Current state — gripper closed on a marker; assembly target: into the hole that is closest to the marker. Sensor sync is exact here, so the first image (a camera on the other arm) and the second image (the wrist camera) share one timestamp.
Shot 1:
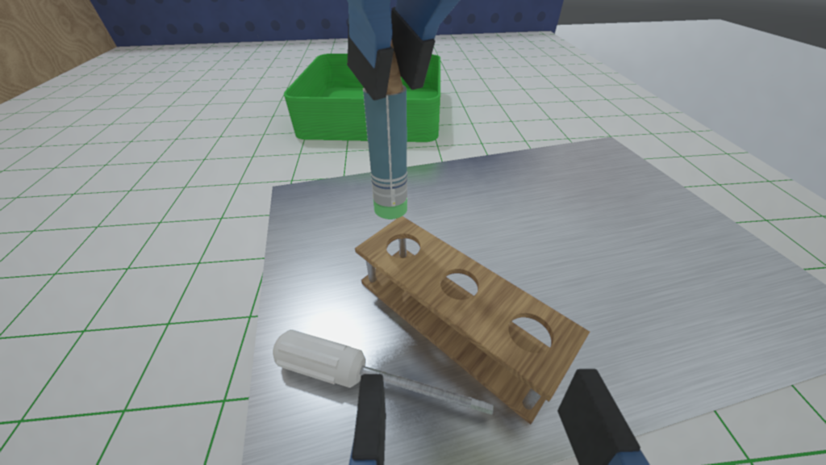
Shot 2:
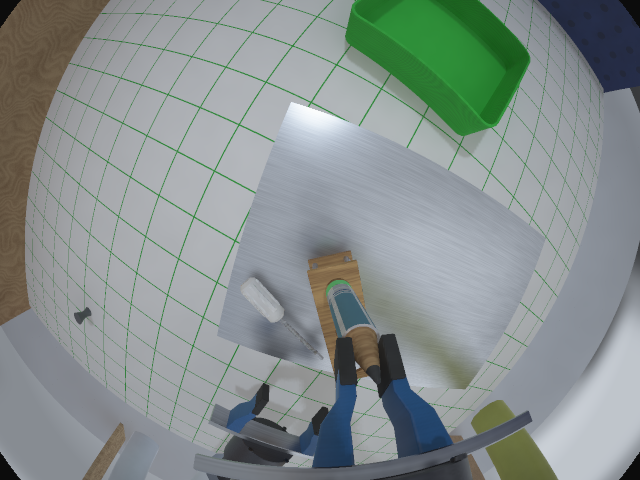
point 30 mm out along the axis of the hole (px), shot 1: [401, 205]
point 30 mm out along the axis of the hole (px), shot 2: [342, 307]
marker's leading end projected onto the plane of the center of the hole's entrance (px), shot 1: [393, 238]
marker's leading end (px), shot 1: [390, 210]
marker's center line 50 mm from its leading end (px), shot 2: [354, 327]
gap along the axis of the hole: 0.0221 m
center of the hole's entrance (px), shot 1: [403, 245]
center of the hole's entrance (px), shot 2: [338, 289]
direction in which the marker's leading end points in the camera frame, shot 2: [-0.08, -0.15, 0.99]
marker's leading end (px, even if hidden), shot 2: [338, 291]
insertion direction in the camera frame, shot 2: [-0.03, -0.19, 0.98]
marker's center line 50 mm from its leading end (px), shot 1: [386, 120]
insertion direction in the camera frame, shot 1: [0.01, 0.72, 0.70]
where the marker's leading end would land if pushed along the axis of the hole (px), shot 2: [335, 280]

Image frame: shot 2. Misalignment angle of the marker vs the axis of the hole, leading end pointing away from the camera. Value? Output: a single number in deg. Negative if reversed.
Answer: 2

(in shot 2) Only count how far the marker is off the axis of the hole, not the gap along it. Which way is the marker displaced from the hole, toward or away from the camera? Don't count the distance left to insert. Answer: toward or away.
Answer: toward

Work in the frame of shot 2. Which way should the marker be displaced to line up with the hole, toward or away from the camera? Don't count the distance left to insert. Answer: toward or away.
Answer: away

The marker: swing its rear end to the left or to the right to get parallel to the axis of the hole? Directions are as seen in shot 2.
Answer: left

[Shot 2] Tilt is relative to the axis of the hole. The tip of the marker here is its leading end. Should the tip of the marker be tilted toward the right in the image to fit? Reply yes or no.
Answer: yes

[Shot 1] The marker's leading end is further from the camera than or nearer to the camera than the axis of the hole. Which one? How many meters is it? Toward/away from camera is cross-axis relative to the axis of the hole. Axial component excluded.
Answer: further, 0.0060 m

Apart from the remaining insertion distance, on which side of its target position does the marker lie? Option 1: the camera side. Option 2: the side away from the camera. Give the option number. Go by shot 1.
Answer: 2

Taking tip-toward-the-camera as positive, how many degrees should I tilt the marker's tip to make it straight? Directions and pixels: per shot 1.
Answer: -4 degrees

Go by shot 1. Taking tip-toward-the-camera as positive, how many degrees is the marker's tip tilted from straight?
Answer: 4 degrees
